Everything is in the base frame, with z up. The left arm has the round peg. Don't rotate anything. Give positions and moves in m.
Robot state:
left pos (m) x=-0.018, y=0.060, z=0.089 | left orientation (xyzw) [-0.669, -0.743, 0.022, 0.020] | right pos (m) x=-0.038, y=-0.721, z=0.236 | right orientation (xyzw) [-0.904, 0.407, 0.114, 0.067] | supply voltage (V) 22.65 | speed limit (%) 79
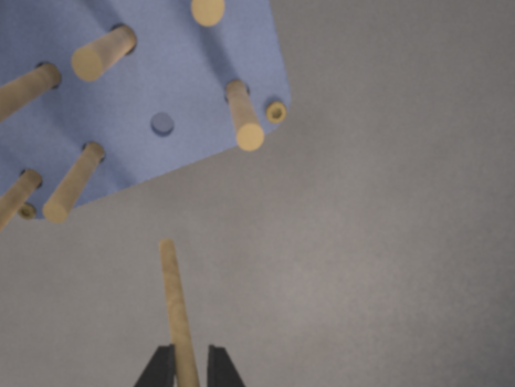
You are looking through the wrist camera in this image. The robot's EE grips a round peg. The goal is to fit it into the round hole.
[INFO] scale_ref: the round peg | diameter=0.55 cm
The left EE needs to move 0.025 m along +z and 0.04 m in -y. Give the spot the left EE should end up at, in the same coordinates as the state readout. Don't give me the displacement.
x=-0.018, y=0.020, z=0.114
